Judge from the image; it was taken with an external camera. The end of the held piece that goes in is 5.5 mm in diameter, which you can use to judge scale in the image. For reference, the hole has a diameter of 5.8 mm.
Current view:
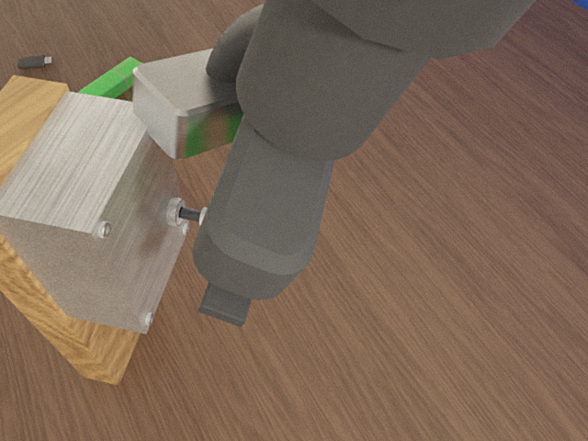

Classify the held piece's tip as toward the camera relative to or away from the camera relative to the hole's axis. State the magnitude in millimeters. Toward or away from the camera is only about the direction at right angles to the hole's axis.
0 mm
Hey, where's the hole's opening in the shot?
[180, 212]
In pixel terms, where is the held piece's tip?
[181, 212]
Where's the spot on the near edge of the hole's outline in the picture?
[178, 212]
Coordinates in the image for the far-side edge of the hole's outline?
[182, 212]
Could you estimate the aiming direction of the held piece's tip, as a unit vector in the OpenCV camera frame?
[-0.97, -0.18, 0.16]
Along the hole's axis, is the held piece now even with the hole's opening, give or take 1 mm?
Yes
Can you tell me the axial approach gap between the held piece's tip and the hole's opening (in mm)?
0 mm
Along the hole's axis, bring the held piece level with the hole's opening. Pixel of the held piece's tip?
[180, 212]
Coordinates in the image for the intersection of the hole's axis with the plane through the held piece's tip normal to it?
[181, 212]
